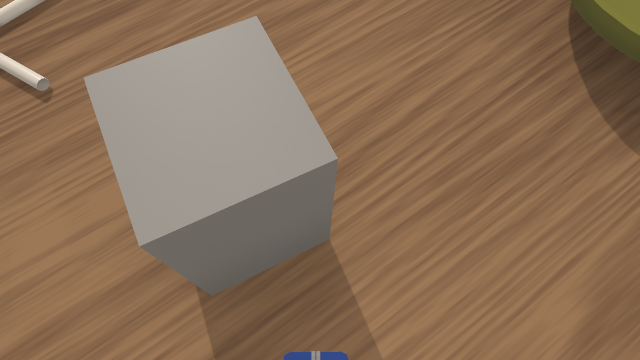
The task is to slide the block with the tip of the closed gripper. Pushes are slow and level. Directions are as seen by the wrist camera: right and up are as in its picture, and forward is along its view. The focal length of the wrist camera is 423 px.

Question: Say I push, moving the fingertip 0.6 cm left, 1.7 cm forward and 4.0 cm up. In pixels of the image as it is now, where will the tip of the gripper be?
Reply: [294, 177]

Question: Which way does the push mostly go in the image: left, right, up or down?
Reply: up

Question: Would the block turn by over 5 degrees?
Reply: Yes

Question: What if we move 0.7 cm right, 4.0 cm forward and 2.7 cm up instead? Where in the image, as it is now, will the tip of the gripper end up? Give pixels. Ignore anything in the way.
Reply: [339, 217]

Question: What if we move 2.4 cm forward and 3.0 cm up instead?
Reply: [316, 213]
